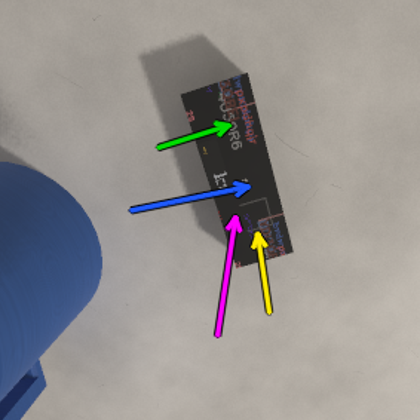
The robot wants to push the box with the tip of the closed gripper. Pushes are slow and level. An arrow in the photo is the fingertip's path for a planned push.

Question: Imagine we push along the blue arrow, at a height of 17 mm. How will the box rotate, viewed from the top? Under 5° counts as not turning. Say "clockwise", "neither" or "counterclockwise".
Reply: counterclockwise
